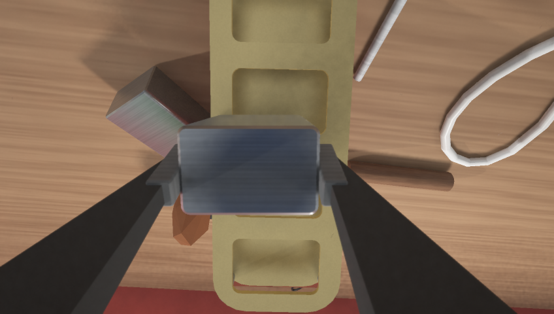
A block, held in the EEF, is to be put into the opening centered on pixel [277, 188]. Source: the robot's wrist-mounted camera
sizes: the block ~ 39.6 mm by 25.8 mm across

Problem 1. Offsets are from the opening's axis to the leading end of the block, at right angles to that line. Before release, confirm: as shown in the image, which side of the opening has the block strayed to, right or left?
Left
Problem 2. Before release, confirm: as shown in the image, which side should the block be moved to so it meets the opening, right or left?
Right
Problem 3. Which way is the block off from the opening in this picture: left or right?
left
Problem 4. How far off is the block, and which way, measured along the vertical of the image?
21.0 mm toward the top
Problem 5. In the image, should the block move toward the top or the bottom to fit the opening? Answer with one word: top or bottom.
bottom
